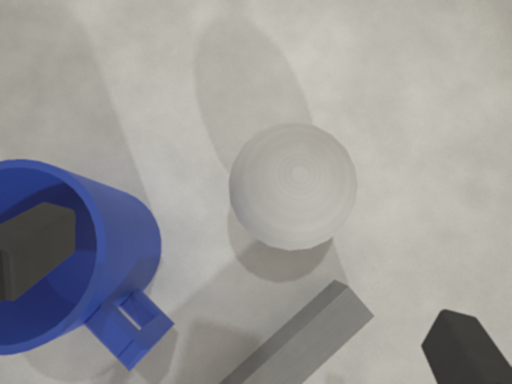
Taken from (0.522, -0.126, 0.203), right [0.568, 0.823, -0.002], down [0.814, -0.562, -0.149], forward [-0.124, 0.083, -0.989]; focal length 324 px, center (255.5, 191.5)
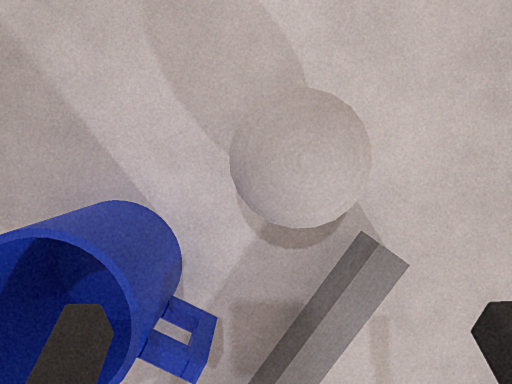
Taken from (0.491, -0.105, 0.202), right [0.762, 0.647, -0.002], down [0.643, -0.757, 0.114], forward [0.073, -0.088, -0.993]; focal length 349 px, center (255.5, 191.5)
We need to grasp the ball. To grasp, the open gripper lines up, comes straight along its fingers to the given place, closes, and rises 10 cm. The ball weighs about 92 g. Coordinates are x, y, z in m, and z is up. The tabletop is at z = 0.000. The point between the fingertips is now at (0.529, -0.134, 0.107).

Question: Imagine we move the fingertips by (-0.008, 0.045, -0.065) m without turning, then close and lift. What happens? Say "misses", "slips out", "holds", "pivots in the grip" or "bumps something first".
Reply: holds

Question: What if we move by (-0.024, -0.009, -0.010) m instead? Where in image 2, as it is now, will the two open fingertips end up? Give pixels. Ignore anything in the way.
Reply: (43, 279) and (382, 277)
